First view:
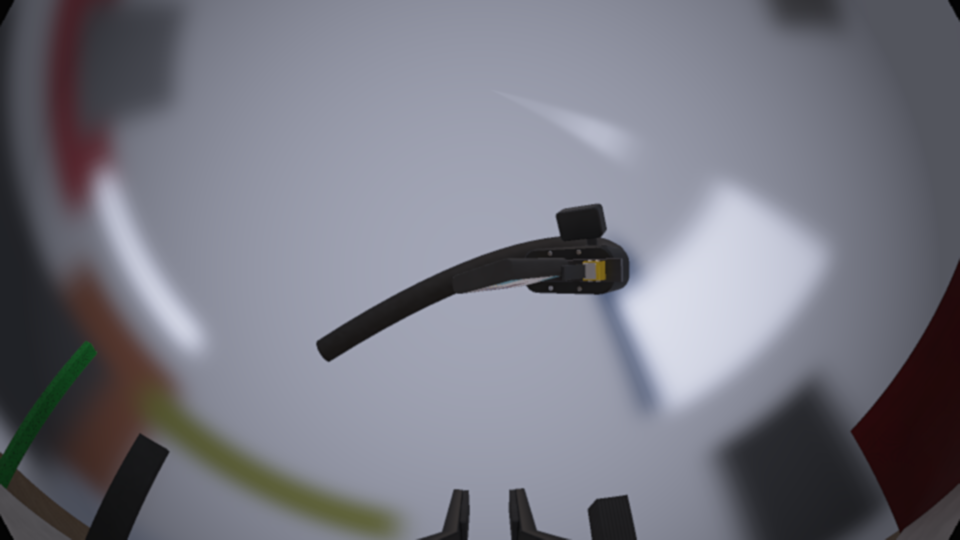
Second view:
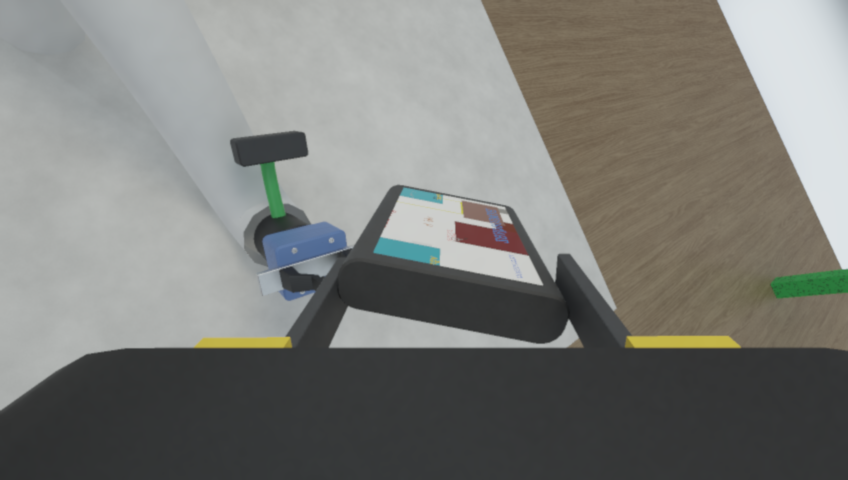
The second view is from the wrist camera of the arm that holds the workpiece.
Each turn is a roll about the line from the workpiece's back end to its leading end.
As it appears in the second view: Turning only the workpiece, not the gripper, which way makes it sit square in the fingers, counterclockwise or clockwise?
counterclockwise
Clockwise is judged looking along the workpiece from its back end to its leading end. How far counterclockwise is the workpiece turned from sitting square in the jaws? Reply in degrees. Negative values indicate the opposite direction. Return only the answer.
-13
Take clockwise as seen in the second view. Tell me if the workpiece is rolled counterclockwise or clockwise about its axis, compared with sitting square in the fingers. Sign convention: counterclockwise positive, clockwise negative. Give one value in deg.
-13
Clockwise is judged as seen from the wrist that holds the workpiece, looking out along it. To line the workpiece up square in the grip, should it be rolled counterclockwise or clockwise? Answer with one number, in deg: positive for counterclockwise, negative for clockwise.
13
